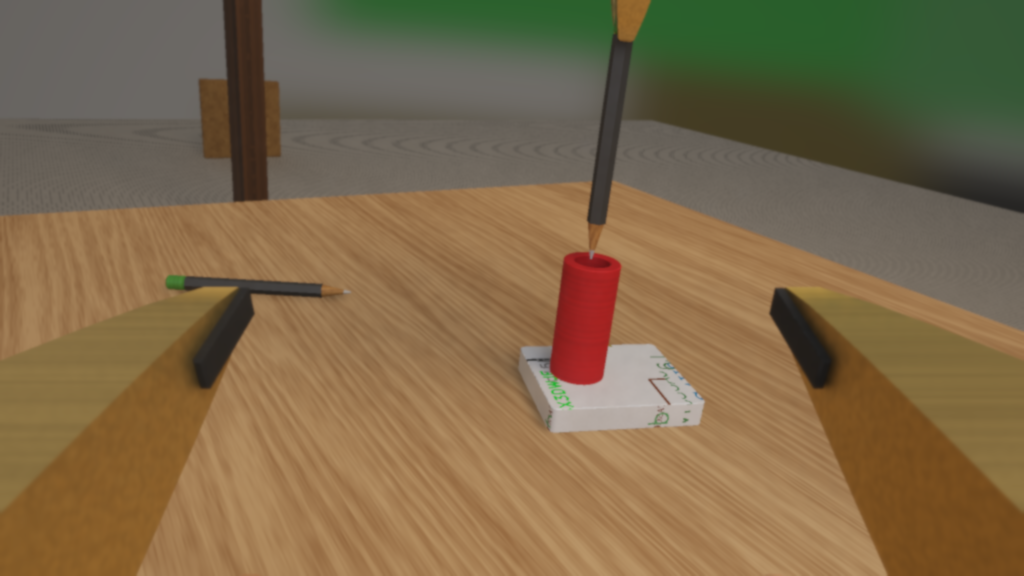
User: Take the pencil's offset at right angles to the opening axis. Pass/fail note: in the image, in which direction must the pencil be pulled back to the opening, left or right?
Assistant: Right
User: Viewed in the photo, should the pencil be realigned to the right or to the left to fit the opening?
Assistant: Right
